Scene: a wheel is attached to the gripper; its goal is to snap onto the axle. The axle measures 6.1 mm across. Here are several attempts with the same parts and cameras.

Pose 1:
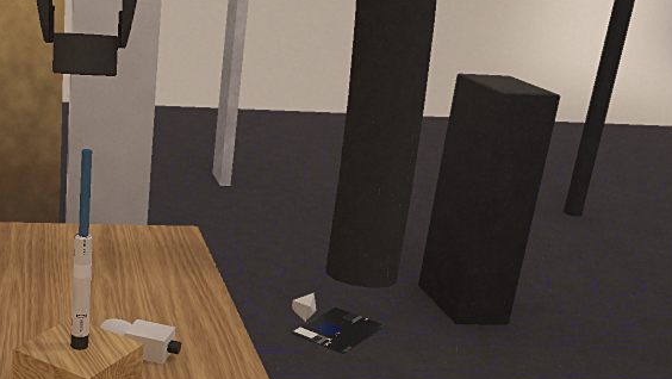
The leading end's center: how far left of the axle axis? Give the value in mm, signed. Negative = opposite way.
3
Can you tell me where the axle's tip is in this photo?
(86, 150)

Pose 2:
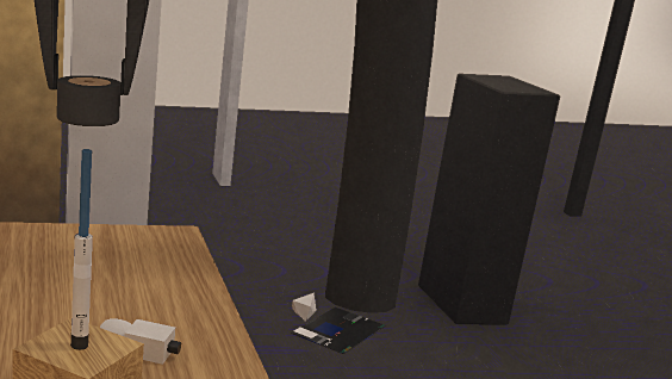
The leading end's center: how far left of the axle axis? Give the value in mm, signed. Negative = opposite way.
0
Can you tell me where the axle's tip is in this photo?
(86, 150)

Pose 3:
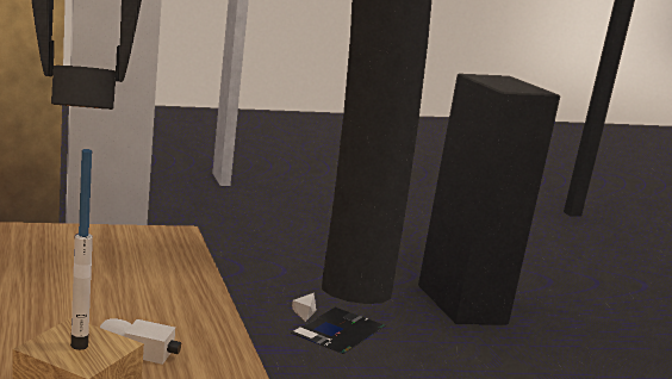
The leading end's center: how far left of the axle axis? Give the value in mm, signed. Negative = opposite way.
4
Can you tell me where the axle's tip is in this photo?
(86, 150)

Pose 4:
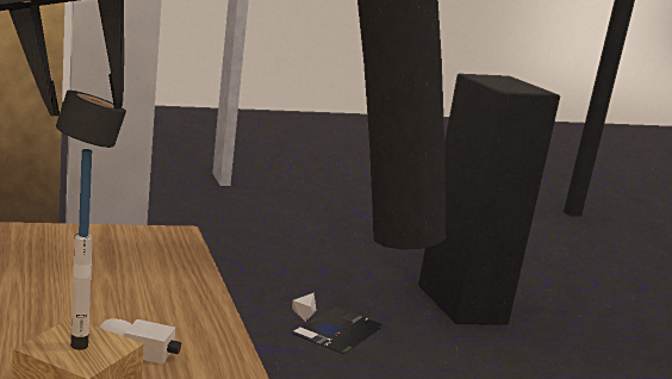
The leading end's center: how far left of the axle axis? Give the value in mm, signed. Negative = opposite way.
1
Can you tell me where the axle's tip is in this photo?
(86, 150)
